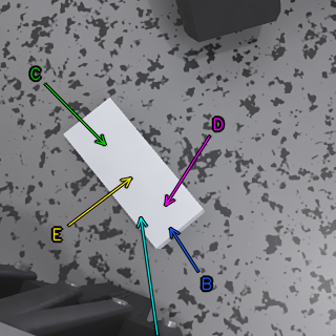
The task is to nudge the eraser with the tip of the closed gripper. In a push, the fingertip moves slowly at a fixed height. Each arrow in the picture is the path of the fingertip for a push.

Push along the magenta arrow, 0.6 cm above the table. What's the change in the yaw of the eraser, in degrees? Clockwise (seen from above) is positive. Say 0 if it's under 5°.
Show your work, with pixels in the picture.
The push goes from (209, 136) to (165, 205).
In the picture, it goes mostly down.
The center of mass is at (135, 173).
The push's line passes right of the center of mass.
Pushing down, right of the center of mass, turns it clockwise.
Answer: 38
